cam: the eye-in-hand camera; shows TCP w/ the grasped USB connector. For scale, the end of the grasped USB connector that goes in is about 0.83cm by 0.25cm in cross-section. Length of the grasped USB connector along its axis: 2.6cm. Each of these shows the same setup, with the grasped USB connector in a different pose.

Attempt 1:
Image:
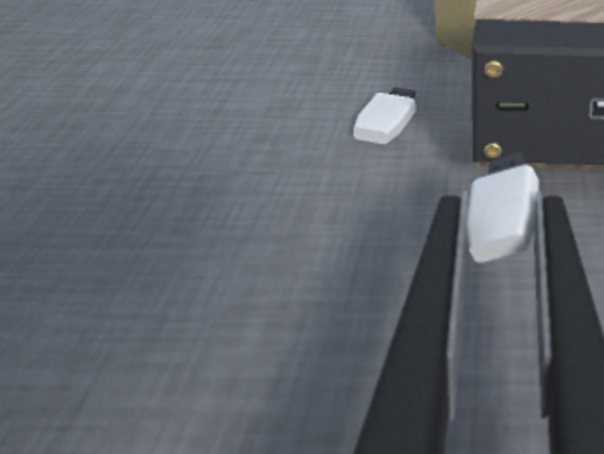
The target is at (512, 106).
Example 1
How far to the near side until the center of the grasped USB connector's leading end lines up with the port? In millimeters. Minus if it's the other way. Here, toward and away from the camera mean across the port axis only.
-3.9
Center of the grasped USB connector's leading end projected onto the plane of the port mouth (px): (511, 93)

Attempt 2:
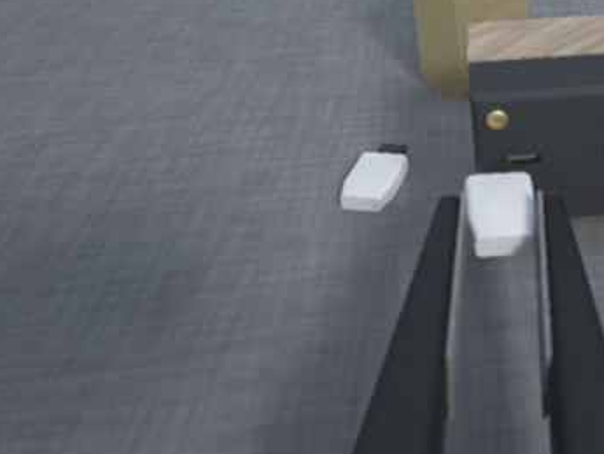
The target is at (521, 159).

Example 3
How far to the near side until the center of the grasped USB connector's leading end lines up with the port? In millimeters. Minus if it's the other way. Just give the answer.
+0.6
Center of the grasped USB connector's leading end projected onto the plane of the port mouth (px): (495, 163)

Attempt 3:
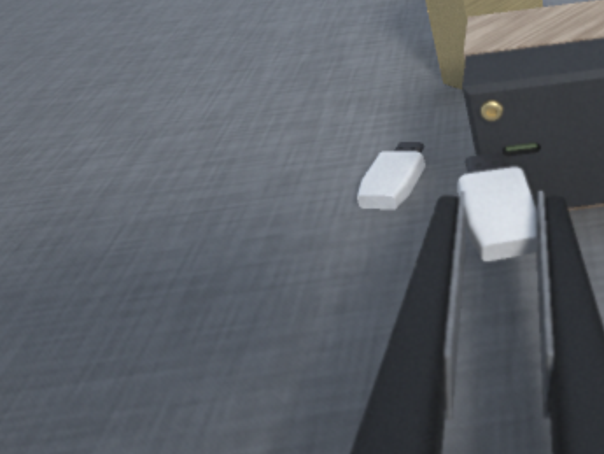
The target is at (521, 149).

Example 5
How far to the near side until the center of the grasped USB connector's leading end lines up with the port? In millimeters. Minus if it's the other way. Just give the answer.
+1.6
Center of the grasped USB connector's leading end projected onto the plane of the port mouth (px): (483, 155)

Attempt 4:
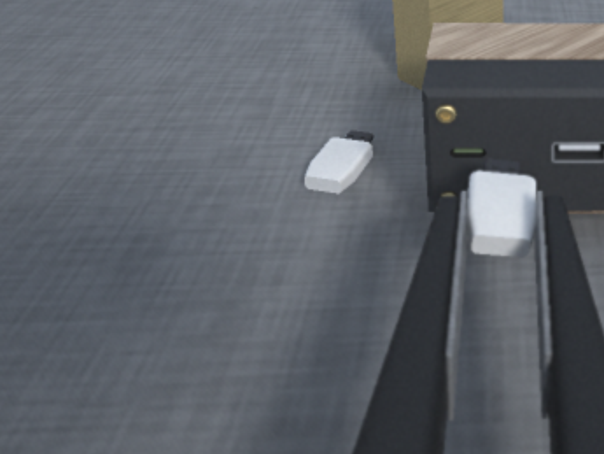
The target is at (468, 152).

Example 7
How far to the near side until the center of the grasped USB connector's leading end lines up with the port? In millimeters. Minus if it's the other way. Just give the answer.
-5.8
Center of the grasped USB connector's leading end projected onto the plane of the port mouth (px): (503, 133)
